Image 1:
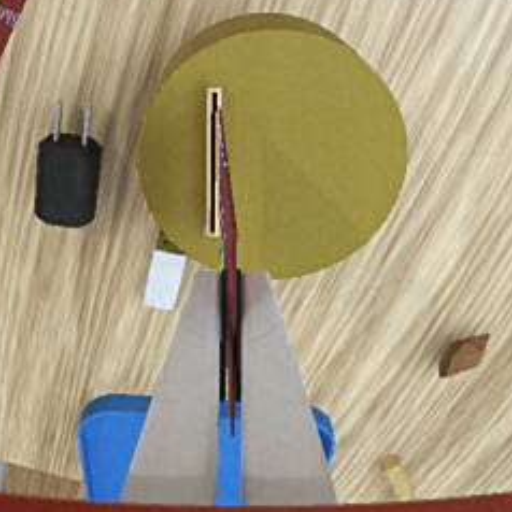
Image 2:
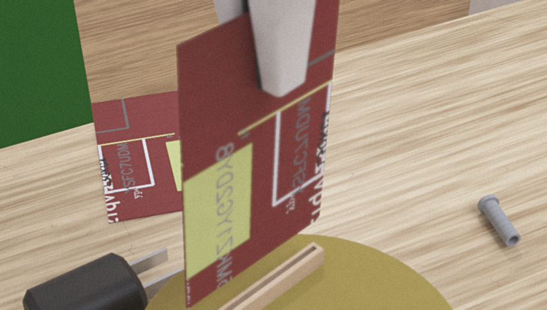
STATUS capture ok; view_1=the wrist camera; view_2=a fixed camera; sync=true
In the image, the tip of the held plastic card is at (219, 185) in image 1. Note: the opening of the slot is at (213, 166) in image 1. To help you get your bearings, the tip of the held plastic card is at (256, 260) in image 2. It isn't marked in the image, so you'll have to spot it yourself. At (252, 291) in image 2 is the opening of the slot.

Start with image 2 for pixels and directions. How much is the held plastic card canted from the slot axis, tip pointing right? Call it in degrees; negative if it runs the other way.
-3

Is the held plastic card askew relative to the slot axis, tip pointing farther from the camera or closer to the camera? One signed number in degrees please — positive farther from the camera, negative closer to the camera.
0

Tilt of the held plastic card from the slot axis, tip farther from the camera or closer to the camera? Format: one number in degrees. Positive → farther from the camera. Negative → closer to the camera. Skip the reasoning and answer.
0

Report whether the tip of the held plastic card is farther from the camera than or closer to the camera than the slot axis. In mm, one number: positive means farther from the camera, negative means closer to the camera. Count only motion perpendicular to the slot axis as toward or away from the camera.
-1.8

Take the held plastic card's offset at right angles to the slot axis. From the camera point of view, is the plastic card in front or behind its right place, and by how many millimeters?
In front, 1.8 mm

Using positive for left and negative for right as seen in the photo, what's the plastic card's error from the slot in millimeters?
-1.4 mm

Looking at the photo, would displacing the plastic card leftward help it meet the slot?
Yes

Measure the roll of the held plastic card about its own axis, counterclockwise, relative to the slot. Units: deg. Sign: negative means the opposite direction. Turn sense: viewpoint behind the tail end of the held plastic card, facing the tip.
1
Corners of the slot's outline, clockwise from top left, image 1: (211, 94), (217, 94), (214, 232), (210, 232)
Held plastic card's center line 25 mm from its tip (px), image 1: (222, 217)
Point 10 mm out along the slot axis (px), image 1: (213, 178)
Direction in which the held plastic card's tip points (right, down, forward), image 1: [-0.03, -0.53, 0.85]
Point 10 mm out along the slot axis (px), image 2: (252, 269)
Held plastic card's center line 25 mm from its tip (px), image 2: (258, 197)
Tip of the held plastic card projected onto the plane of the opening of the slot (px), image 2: (257, 296)
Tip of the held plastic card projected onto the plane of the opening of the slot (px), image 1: (219, 167)
